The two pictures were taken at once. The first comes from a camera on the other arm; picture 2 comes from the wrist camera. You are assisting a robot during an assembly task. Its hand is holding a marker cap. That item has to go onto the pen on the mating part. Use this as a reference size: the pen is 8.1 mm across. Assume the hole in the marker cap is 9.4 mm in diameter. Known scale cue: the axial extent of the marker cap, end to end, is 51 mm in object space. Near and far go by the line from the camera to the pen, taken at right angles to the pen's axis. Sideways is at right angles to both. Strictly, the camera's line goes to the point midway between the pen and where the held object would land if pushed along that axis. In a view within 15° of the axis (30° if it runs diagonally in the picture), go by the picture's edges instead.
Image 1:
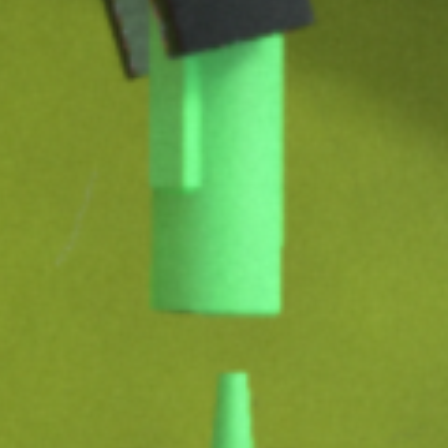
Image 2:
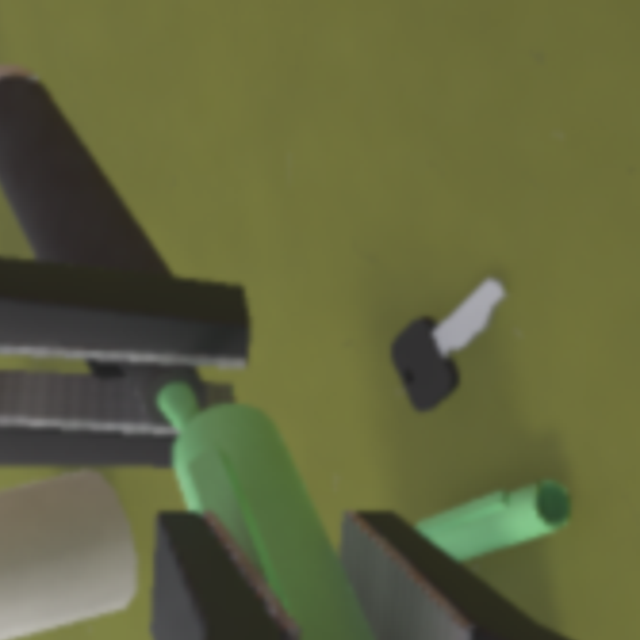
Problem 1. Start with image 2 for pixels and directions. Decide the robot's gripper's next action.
Tilt the marker cap's tail end 4° to the right and 3° further from the camera, pivoting on its leading end. Move the marker cap 2.1 mm to the left. Then push it straight on.
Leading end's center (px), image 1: (214, 311)
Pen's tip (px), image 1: (232, 373)
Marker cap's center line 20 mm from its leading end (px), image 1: (216, 86)
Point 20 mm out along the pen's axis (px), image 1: (231, 146)
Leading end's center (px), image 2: (227, 450)
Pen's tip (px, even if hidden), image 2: (196, 435)
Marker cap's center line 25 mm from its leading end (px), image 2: (282, 587)
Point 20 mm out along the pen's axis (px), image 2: (251, 537)
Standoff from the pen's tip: 5.4 mm
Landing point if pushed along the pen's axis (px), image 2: (213, 425)
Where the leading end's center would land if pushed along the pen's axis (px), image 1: (214, 373)

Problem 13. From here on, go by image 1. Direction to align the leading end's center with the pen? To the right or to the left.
Right

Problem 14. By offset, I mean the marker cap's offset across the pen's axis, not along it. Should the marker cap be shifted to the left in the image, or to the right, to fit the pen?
It should be shifted to the right.
